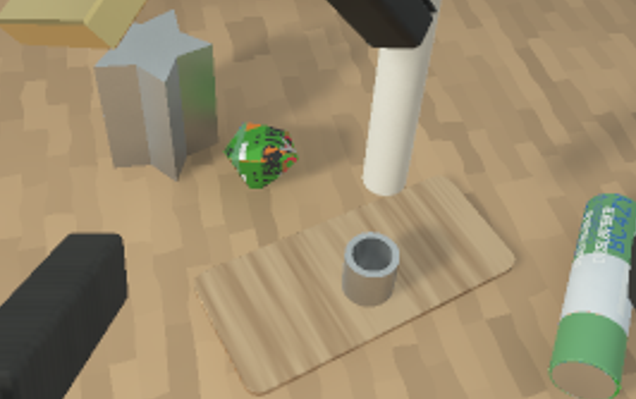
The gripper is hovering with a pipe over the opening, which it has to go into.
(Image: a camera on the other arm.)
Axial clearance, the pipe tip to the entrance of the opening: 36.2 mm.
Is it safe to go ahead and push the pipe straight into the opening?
Yes. It's lined up and straight, so slide it straight in.

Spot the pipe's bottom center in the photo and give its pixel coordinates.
(384, 178)

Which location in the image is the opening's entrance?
(372, 254)

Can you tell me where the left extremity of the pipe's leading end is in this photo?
(362, 175)

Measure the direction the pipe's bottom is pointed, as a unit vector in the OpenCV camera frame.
[-0.10, 0.70, 0.70]

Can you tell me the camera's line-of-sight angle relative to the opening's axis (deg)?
36°

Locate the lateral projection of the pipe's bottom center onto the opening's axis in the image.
(384, 179)

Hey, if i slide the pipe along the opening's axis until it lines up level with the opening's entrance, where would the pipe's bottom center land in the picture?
(372, 253)

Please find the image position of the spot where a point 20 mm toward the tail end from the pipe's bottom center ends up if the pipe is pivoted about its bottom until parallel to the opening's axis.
(392, 129)
